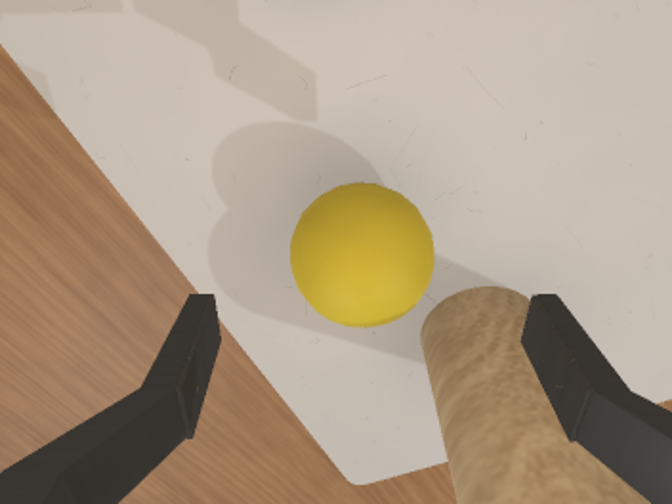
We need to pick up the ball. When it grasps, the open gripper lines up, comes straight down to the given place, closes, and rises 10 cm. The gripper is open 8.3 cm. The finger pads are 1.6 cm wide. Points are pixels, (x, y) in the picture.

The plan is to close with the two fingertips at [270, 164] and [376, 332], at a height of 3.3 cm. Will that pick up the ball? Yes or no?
Yes
